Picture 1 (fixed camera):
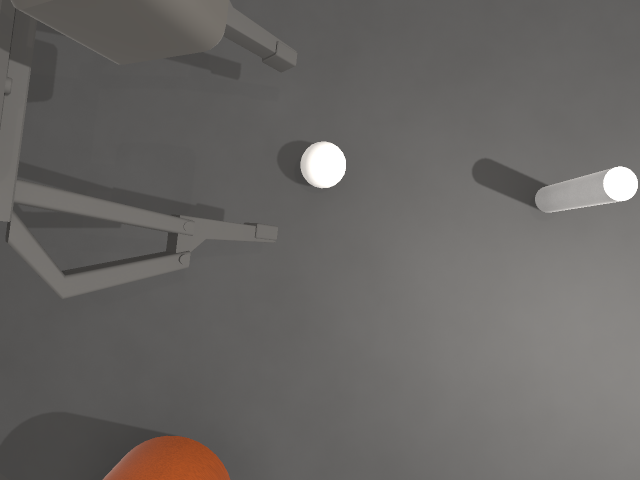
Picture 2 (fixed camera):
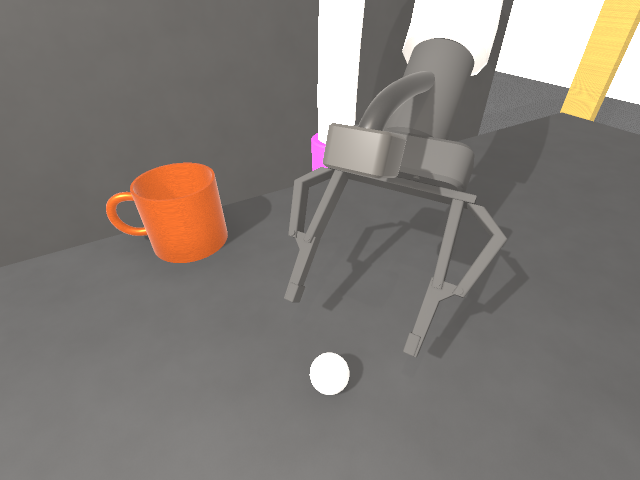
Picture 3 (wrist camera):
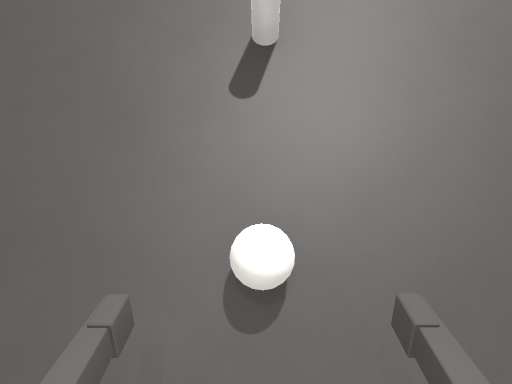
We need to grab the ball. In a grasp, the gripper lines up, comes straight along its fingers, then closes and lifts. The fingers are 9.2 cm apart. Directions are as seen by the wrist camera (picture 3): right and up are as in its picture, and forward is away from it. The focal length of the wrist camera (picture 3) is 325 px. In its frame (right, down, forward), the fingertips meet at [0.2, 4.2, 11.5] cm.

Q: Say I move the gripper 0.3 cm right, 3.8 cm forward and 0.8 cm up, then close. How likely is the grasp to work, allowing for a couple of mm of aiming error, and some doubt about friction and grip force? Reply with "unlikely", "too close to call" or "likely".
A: likely

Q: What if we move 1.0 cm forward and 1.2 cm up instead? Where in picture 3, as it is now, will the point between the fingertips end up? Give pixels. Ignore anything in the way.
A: [260, 269]

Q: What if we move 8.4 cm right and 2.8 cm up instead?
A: [499, 230]

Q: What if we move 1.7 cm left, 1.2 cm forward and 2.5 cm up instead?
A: [217, 233]

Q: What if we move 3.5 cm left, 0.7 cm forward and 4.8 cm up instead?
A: [167, 175]
